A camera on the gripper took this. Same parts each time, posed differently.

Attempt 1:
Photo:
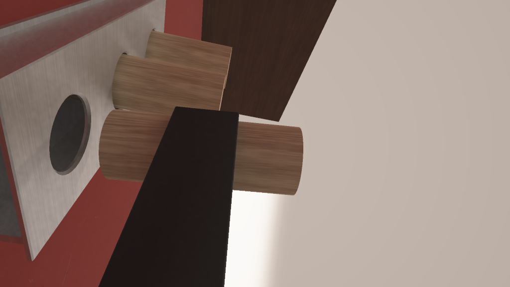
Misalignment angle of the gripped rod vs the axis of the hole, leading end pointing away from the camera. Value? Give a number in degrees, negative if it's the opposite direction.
3
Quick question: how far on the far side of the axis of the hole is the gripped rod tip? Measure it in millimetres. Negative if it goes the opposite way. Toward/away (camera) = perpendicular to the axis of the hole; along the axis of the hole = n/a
6

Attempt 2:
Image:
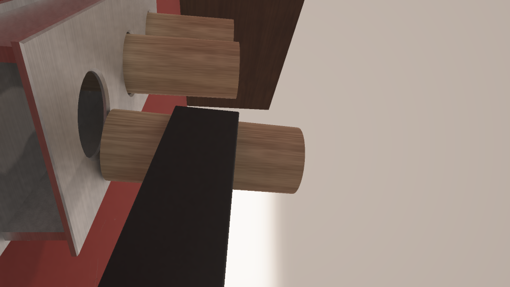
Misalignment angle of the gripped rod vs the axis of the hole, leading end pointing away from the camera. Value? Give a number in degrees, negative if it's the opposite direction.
-1
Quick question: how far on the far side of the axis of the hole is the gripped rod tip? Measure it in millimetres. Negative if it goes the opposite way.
13

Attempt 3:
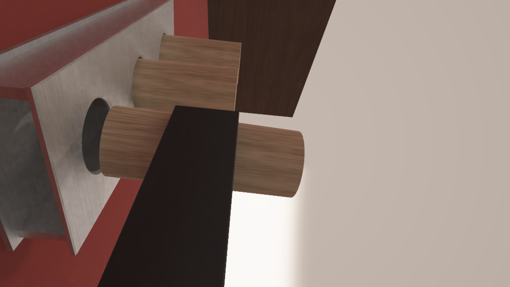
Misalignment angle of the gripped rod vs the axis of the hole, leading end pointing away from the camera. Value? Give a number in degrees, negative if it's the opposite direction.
-5
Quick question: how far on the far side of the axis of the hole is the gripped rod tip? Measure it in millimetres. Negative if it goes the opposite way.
-2

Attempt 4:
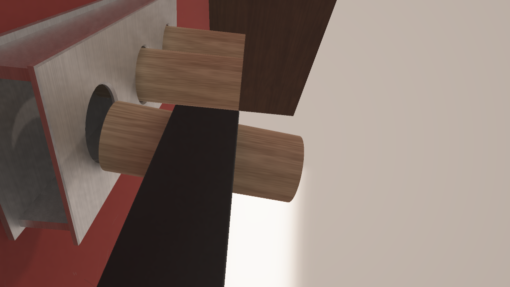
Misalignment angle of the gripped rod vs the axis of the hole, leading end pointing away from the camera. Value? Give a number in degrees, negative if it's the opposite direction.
-3
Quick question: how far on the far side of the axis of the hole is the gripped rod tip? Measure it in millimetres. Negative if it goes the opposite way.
1

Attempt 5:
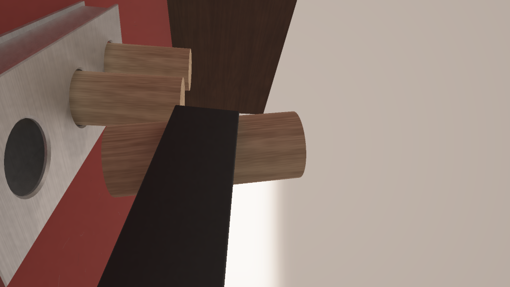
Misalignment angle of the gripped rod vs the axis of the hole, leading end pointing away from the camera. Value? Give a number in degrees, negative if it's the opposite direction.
-1
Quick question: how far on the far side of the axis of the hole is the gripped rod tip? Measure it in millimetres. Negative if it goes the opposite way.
0

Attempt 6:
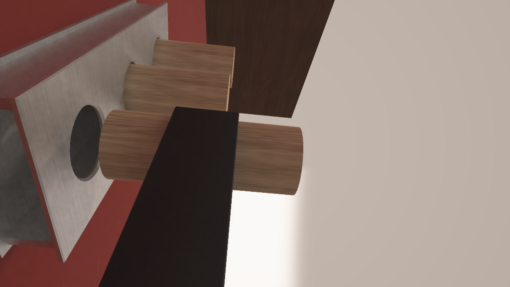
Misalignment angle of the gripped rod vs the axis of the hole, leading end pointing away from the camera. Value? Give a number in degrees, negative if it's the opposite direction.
0
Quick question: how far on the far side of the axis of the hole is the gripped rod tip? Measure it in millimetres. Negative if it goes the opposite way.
0

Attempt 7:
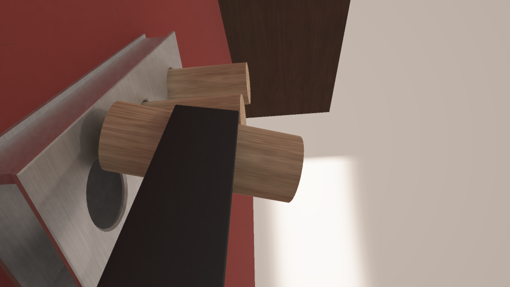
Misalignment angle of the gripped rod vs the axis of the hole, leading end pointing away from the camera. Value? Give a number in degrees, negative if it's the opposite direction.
-11
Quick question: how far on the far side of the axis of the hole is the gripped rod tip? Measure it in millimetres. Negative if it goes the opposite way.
-3

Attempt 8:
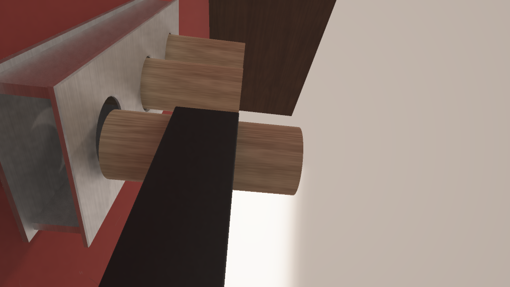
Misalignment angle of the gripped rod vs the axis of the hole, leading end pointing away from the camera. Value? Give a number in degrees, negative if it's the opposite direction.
0
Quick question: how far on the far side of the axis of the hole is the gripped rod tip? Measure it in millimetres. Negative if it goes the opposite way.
-3
